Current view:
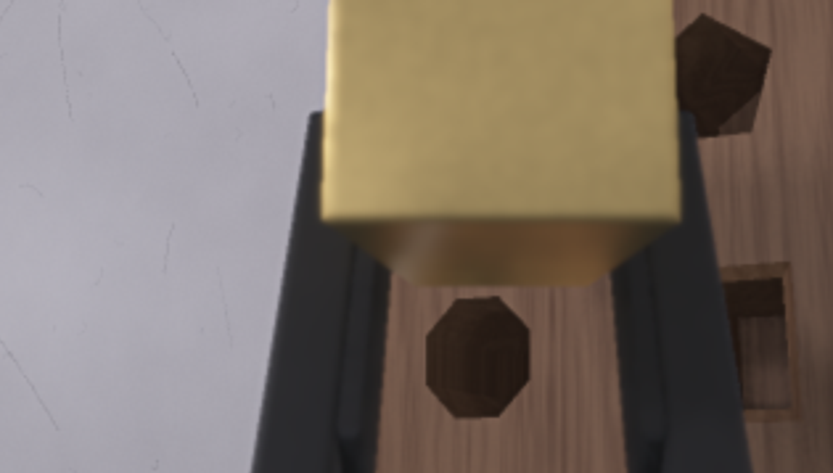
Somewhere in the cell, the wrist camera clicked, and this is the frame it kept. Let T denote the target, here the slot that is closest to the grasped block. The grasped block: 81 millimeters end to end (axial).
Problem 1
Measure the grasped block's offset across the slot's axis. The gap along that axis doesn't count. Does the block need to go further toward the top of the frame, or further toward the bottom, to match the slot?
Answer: Further toward the bottom

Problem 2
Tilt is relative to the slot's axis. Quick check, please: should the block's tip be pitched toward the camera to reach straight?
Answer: Yes

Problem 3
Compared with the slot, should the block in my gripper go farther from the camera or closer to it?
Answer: It should go closer to the camera.

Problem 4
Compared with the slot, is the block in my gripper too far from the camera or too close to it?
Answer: It's too far from the camera.

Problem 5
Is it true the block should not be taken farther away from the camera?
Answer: Yes
